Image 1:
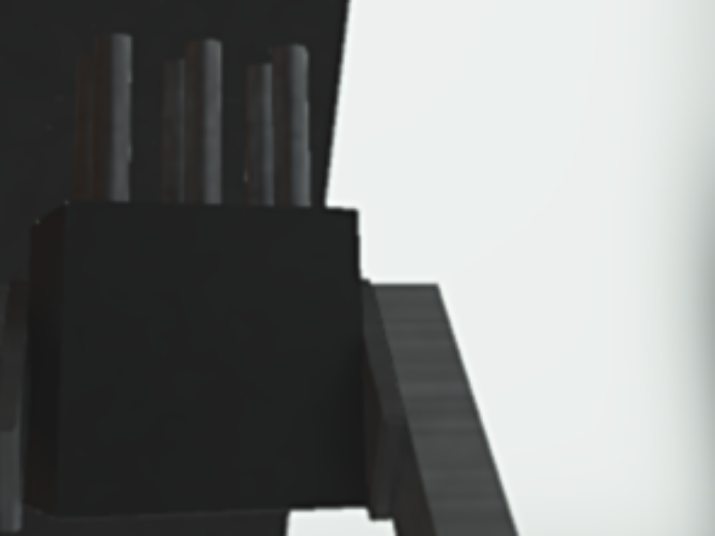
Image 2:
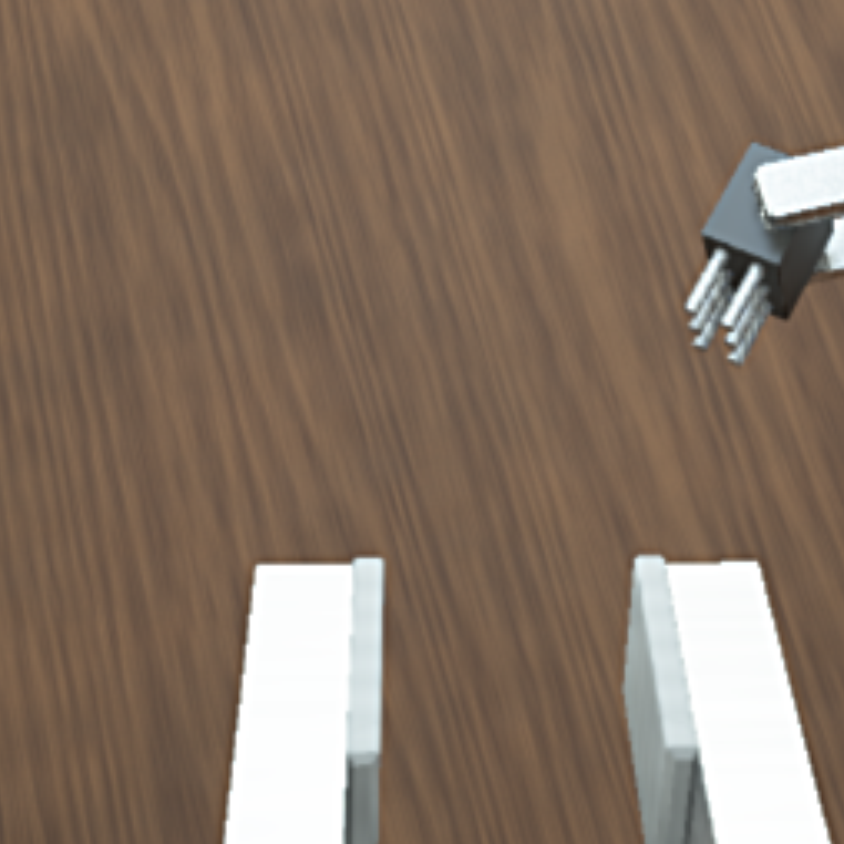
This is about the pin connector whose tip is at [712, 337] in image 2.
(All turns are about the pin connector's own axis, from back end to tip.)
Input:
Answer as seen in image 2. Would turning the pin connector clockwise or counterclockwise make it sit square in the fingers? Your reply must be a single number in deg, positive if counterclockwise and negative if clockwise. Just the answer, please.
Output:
-12
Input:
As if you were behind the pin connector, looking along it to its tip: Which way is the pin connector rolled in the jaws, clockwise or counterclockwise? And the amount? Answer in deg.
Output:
clockwise, 12 deg
